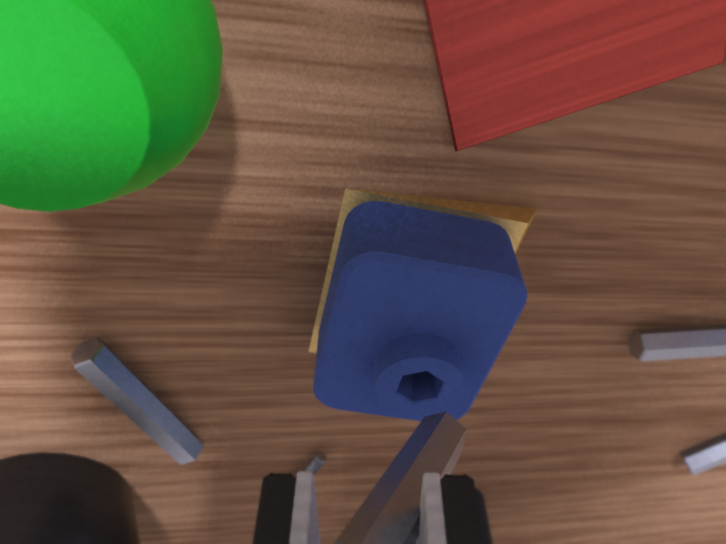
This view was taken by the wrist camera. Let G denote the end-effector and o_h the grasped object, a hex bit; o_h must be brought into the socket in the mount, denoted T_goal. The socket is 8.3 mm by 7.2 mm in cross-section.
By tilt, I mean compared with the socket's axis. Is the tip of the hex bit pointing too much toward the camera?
No
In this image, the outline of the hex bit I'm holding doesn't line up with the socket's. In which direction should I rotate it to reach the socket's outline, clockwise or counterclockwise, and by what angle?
Clockwise, 12°.
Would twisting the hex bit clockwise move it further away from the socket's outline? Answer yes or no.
No
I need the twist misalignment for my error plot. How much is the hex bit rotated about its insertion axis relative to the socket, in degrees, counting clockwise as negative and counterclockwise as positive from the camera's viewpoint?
12°
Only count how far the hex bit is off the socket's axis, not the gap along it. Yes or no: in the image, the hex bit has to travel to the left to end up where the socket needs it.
Yes
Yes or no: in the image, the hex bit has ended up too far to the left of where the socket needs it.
No
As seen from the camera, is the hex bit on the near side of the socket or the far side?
near
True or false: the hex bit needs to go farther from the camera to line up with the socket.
True
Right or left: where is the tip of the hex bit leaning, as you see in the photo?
right
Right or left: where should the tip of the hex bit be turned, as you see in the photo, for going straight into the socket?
left
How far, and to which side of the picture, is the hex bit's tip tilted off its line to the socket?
20° to the right
